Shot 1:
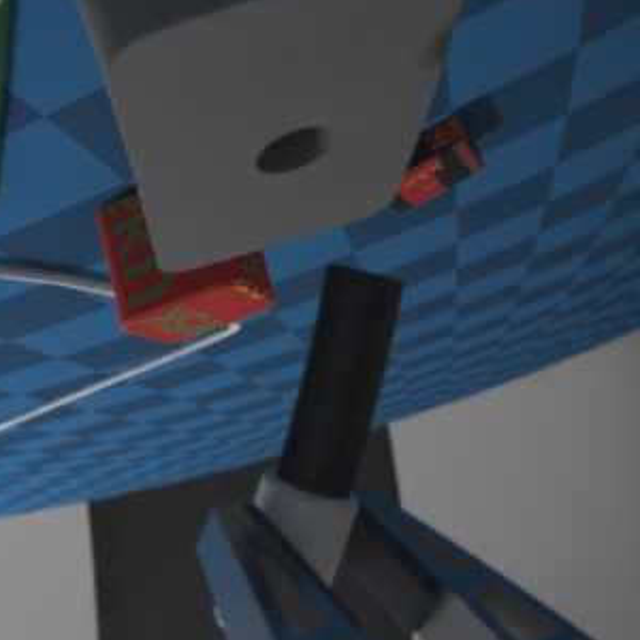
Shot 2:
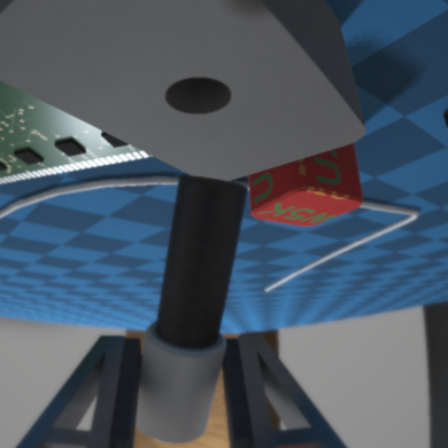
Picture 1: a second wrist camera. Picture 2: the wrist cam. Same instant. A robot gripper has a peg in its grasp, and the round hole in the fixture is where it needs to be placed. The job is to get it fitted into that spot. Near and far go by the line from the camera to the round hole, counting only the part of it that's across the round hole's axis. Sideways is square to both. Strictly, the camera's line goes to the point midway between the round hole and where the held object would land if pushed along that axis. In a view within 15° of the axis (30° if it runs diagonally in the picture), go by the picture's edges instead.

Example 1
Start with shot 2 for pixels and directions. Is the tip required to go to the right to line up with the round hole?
No

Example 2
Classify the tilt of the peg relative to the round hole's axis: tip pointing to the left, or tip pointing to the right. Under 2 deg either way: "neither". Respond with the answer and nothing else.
Right

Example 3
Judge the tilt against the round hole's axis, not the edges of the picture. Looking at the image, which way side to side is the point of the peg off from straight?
Right

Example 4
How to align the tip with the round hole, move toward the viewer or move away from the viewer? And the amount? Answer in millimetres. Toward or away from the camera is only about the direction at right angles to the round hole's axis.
2 mm away

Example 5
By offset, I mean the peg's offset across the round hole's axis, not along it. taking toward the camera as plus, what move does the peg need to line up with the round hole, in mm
-2 mm

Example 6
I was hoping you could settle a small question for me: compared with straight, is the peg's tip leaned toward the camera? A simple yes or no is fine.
Yes

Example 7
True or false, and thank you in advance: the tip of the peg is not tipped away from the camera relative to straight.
True
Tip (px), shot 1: [365, 273]
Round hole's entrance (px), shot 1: [295, 150]
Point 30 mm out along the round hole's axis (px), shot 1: [378, 472]
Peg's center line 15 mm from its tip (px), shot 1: [325, 441]
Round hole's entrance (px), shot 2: [198, 96]
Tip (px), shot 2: [213, 182]
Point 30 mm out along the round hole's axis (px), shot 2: [202, 334]
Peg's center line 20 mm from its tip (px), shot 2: [185, 340]
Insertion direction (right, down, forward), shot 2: [0.00, -0.92, 0.38]
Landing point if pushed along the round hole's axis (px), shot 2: [210, 85]
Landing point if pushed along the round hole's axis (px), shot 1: [320, 138]
